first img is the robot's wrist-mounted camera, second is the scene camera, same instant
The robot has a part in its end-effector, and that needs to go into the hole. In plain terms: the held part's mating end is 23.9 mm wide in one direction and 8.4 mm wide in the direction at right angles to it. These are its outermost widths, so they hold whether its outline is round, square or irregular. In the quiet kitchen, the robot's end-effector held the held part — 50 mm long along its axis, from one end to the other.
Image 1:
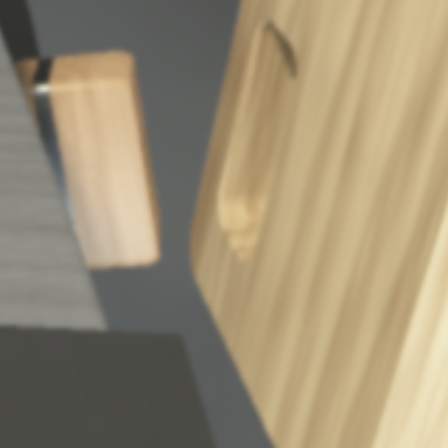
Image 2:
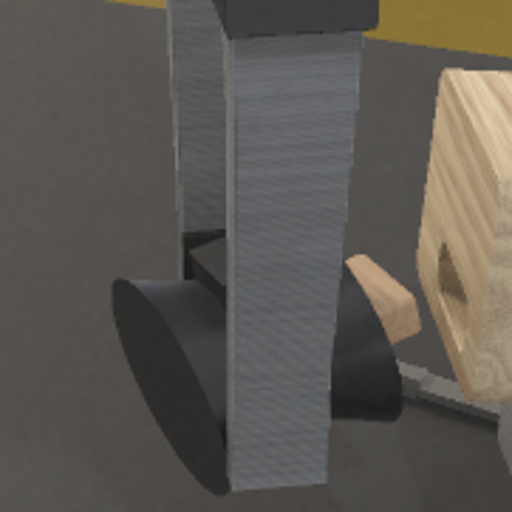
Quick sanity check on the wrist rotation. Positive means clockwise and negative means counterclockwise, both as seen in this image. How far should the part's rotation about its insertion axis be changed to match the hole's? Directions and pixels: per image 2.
3°

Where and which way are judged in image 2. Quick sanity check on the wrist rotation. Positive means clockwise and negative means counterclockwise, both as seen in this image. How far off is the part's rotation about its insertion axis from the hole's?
-3°

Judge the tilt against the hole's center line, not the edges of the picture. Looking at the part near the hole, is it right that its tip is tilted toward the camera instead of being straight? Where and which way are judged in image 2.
No

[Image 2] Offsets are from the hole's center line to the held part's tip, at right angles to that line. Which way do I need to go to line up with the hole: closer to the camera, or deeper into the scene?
Deeper into the scene.

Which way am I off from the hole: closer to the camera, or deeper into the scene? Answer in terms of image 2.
Closer to the camera.
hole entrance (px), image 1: (254, 140)
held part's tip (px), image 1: (145, 157)
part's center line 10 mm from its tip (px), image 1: (58, 163)
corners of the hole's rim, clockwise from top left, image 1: (261, 13), (298, 59), (247, 268), (215, 210)
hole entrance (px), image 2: (451, 295)
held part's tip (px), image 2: (391, 291)
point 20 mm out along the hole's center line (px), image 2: (354, 292)
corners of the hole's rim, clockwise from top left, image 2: (442, 238), (468, 303), (461, 354), (435, 287)
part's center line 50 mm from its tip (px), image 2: (168, 384)
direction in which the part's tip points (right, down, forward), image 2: [0.90, -0.32, 0.28]
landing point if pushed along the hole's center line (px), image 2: (454, 293)
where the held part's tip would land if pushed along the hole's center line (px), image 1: (255, 162)
